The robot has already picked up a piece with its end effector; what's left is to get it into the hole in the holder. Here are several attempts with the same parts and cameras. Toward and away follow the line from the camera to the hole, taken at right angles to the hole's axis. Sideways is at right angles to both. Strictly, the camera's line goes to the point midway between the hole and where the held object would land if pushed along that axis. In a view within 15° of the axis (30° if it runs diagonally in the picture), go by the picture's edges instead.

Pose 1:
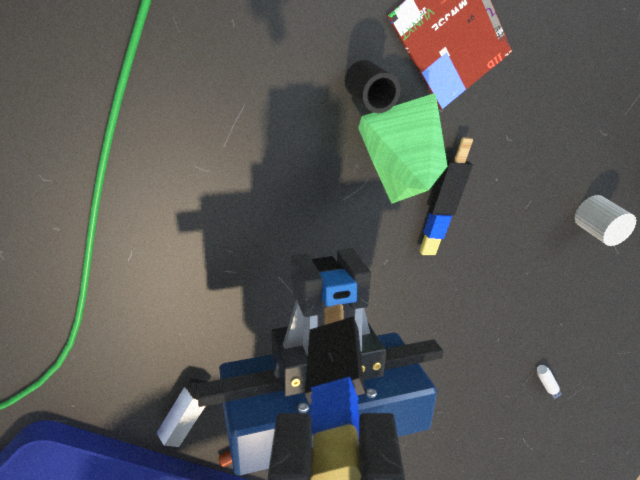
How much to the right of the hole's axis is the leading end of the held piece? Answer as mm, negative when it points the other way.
-5.8

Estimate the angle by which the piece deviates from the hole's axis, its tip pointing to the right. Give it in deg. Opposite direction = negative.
16

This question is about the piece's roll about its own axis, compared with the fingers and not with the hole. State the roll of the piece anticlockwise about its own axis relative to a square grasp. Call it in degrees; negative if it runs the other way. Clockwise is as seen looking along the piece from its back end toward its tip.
18
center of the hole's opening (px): (341, 294)
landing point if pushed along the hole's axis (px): (318, 286)

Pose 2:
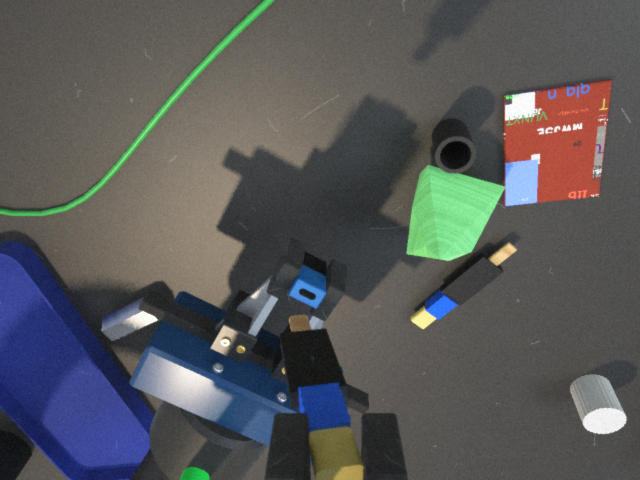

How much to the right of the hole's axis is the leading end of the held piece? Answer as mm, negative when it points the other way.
-2.7

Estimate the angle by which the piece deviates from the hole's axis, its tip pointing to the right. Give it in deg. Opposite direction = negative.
-10

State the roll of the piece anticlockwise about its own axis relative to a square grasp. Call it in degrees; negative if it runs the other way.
0
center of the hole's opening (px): (307, 294)
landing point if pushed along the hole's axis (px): (301, 286)

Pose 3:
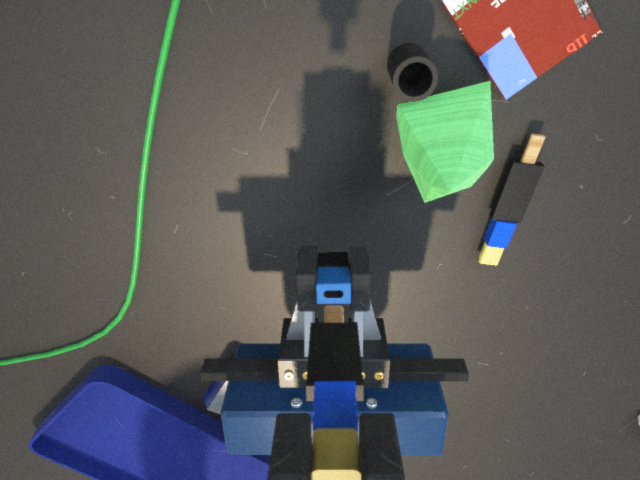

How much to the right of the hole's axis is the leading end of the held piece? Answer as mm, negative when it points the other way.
0.0

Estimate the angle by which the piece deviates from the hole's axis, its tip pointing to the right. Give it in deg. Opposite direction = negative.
0

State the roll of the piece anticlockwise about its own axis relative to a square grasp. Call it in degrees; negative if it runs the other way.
0
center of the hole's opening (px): (333, 294)
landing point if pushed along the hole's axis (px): (333, 294)
